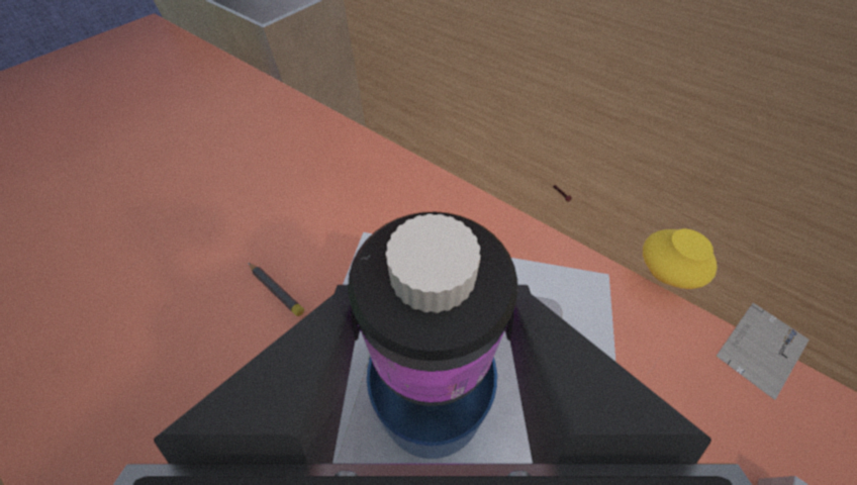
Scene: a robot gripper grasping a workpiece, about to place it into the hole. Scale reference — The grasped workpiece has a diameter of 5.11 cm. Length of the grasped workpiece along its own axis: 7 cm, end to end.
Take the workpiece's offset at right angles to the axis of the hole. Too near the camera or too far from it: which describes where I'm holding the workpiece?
Too far from it.
